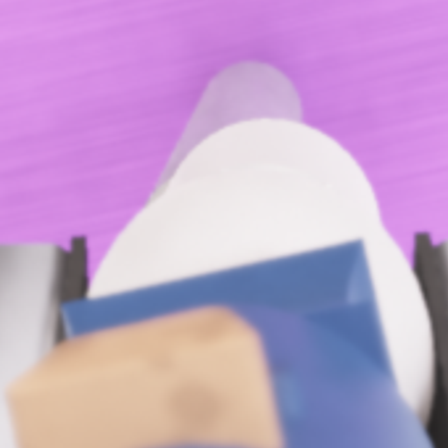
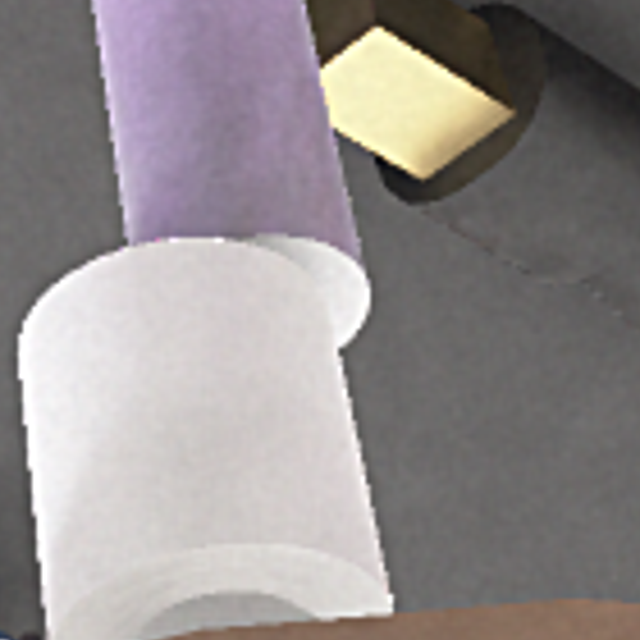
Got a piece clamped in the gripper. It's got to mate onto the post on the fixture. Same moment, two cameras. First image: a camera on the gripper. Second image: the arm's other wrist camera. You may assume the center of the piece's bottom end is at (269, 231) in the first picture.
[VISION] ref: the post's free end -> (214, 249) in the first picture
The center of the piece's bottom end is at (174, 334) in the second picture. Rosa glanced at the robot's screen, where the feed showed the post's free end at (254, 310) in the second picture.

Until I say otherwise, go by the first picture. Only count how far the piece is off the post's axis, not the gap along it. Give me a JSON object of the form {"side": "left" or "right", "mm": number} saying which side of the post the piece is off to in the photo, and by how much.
{"side": "right", "mm": 4.3}
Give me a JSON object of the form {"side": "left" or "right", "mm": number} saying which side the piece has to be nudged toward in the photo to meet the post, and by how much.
{"side": "left", "mm": 4.3}
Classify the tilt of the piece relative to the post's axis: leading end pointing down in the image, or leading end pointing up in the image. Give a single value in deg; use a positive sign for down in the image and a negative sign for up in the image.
0
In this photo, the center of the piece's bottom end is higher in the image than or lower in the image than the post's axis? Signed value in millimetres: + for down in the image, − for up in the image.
-1.5
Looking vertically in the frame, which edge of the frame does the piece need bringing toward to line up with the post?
The bottom edge
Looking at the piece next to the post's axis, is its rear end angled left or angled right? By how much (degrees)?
0°
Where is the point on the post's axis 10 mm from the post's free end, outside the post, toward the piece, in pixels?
(204, 284)
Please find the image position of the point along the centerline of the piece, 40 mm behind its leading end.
(246, 419)
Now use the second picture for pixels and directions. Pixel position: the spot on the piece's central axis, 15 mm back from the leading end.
(211, 571)
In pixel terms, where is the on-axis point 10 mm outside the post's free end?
(282, 464)
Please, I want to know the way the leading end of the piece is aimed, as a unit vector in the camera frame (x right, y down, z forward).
[-0.09, -0.69, 0.72]
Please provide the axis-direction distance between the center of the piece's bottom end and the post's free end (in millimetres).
0.1 mm
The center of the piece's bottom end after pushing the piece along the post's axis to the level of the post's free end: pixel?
(174, 332)
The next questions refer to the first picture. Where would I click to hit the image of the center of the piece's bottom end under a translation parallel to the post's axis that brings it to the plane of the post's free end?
(269, 230)
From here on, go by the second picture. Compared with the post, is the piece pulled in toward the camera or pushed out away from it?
Pushed out
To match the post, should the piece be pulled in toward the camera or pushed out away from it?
Pulled in
